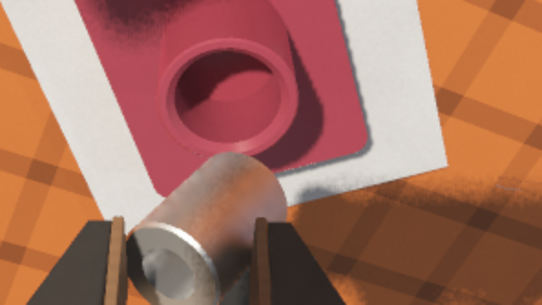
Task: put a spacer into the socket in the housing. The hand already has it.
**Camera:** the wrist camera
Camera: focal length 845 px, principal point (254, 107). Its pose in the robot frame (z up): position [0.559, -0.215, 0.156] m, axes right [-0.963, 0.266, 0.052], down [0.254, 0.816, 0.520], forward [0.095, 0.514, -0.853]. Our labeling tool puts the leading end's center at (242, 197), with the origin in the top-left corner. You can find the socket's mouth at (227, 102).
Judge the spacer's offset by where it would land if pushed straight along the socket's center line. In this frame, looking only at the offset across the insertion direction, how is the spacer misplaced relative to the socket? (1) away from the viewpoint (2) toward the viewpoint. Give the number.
2

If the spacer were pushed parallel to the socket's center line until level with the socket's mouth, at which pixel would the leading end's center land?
(235, 92)

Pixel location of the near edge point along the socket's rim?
(225, 55)

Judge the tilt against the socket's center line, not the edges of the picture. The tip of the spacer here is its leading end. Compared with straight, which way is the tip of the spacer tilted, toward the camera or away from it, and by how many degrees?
Away from the camera, 5°

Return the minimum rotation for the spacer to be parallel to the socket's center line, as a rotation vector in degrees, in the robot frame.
[-12, -28, 0]

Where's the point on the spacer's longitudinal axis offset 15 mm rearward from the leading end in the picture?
(185, 256)

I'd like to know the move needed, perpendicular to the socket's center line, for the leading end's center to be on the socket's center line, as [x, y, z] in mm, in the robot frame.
[1.7, 1.5, 0.0]

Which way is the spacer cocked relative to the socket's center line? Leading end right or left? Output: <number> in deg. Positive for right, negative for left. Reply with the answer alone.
30

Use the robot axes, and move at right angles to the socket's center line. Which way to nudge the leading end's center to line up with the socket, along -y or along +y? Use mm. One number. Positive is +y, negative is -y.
1.5

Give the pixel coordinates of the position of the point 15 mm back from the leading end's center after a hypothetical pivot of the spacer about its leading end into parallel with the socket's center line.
(247, 270)

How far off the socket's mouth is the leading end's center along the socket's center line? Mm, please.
28.7 mm

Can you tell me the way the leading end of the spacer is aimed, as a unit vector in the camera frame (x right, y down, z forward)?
[0.46, -0.41, 0.79]

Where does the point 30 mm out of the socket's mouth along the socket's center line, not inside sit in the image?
(233, 214)

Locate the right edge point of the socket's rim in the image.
(281, 99)

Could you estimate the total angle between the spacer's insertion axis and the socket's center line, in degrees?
31°
